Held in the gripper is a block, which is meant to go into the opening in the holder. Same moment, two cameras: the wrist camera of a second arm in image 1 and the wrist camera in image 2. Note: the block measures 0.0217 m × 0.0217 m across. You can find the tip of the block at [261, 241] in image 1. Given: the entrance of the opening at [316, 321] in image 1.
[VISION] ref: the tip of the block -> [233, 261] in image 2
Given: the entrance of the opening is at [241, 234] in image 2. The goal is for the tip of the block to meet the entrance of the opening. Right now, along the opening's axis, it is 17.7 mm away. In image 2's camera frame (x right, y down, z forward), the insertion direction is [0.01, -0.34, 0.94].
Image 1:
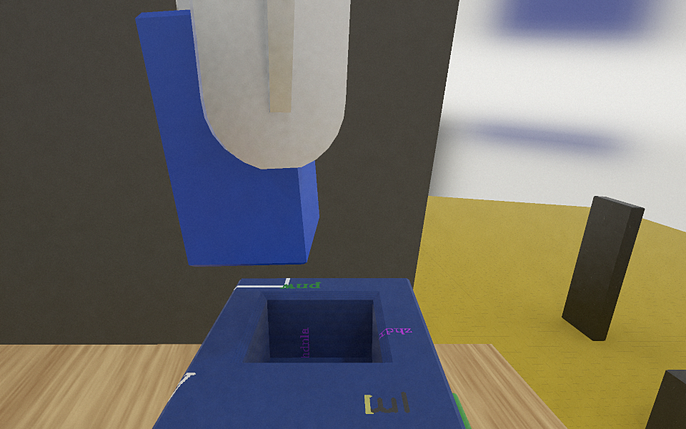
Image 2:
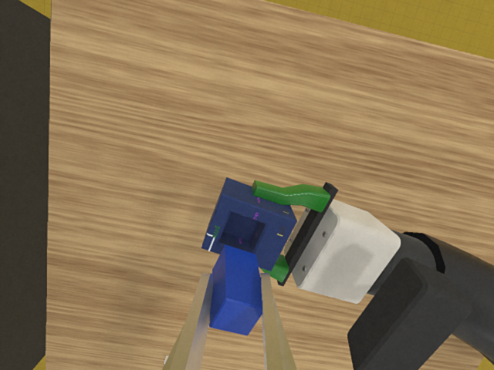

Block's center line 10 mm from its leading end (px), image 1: [255, 195]
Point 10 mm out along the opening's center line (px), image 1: [315, 278]
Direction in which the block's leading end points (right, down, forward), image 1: [0.05, 0.93, 0.37]
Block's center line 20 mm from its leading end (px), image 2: [235, 284]
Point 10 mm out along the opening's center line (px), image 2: [241, 241]
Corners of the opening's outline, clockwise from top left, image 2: [230, 212], [266, 225], [252, 254], [218, 243]
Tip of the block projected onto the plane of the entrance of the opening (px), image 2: [235, 246]
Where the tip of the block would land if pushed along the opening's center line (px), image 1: [266, 318]

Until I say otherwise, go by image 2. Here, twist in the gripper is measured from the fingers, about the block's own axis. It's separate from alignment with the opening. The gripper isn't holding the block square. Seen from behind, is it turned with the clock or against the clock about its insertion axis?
It's turned with the clock.

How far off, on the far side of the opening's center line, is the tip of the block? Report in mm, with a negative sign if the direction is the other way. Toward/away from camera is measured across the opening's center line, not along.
+10.2

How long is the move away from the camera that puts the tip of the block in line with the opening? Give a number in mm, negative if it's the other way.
-10.2

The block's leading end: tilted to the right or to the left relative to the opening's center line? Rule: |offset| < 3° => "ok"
Left

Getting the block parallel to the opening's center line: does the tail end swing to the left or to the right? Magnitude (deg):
5° left

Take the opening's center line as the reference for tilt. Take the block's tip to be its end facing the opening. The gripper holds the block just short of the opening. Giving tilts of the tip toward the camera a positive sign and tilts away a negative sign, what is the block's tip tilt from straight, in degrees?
+5°

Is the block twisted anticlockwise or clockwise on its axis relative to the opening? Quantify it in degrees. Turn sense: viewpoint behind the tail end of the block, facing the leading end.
3° clockwise

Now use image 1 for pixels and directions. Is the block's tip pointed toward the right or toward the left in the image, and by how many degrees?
Toward the right, 4°

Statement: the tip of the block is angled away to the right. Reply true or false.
true
